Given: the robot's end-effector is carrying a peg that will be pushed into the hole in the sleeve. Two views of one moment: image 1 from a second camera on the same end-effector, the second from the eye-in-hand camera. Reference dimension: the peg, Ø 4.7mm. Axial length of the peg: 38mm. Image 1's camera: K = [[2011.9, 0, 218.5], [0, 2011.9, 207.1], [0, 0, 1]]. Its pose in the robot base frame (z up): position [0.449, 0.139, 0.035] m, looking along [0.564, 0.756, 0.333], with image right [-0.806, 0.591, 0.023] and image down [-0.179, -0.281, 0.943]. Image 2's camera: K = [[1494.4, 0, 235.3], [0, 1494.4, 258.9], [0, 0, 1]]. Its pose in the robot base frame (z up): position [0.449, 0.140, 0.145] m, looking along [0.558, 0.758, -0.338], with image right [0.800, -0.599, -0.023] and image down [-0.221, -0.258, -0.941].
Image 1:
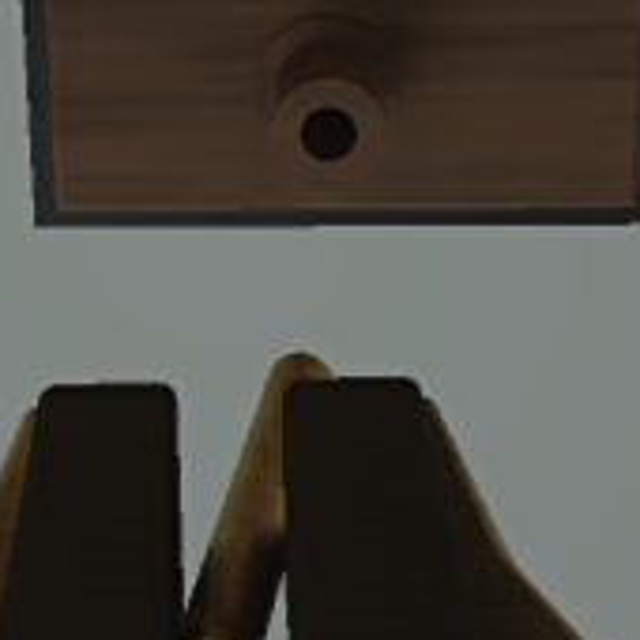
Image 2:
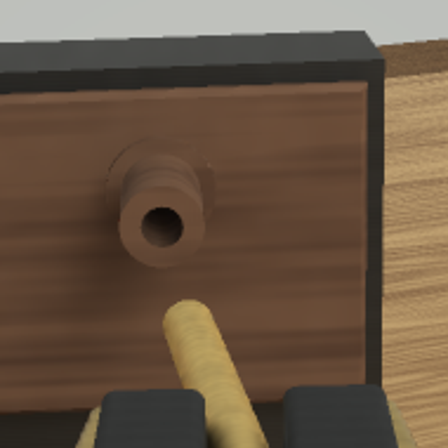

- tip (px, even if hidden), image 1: (302, 380)
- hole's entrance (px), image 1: (328, 134)
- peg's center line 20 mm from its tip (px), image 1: (259, 514)
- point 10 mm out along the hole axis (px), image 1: (329, 170)
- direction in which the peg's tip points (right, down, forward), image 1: [0.17, -0.33, 0.93]
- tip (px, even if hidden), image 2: (187, 322)
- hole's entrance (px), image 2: (162, 227)
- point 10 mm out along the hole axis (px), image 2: (163, 255)
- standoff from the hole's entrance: 4.22 cm
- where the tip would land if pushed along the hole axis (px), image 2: (177, 188)
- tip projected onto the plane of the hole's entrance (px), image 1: (305, 185)
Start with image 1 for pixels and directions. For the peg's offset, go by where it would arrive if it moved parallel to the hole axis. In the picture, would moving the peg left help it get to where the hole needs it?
No
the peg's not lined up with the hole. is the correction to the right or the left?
to the right
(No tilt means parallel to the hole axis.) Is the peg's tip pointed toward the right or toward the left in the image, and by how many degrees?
Toward the right, 7°
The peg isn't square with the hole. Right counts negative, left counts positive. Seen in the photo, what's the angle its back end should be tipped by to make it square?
-7°
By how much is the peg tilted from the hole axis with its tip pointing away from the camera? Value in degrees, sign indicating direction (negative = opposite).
0
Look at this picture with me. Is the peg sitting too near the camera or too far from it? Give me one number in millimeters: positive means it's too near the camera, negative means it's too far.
-4.8 mm
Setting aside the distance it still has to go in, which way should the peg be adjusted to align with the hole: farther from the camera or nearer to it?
Nearer
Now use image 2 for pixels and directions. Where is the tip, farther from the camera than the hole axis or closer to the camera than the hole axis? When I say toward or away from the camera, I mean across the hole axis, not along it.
closer
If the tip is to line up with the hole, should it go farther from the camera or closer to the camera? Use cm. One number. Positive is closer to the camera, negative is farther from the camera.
-0.47
